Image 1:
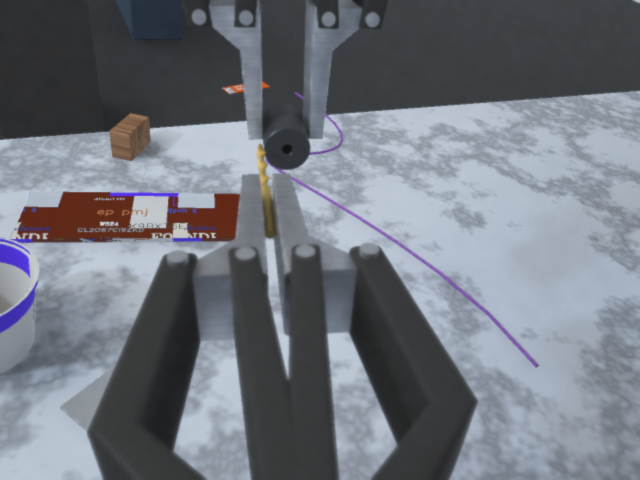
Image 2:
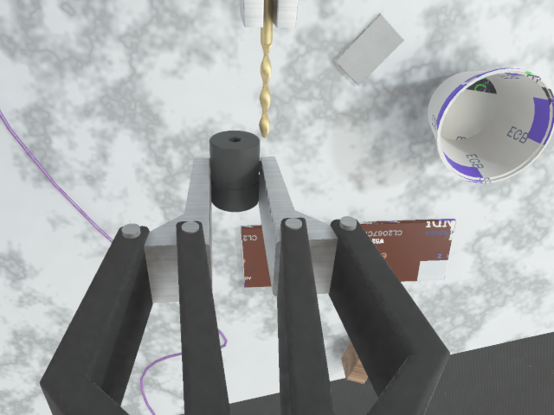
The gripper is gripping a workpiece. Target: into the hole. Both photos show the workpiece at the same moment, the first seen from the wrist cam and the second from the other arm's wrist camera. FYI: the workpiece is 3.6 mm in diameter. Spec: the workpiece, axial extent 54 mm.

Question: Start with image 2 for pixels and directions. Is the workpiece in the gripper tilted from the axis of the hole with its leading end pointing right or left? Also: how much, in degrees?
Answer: 0 degrees
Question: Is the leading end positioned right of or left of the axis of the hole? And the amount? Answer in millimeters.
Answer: 9.9 mm right
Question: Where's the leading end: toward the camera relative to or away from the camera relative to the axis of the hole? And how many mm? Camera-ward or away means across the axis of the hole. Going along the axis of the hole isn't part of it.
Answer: 1.1 mm toward
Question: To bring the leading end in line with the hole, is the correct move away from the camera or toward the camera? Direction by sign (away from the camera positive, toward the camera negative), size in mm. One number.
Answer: 1.1
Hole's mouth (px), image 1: [287, 149]
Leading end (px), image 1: [260, 148]
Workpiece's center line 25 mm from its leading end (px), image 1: [264, 182]
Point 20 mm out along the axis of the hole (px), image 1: [292, 176]
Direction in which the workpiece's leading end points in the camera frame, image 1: [-0.13, -0.58, 0.80]
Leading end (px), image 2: [264, 136]
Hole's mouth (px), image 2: [234, 139]
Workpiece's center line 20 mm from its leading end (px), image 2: [265, 76]
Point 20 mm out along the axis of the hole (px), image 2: [234, 80]
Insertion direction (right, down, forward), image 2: [-0.04, 0.86, 0.51]
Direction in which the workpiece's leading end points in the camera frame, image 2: [-0.03, 0.86, 0.51]
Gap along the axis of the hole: 1.8 mm
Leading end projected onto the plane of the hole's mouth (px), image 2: [264, 141]
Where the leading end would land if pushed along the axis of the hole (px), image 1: [260, 145]
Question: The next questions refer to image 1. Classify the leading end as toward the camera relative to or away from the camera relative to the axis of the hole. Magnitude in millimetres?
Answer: 3.1 mm toward
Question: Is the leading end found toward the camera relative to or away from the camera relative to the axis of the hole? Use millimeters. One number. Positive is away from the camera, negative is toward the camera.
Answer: -3.1
